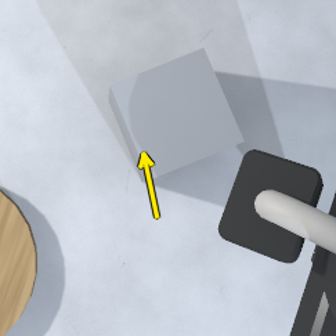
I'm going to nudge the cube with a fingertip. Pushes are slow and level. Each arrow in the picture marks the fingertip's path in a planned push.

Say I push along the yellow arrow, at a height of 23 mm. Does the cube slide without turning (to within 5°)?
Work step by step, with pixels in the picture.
The push goes from [157, 216] to [143, 154].
In the picture, it goes mostly up.
The center of mass is at [171, 119].
The push's line passes left of the center of mass.
Pushing up, left of the center of mass, turns it clockwise.
Answer: No
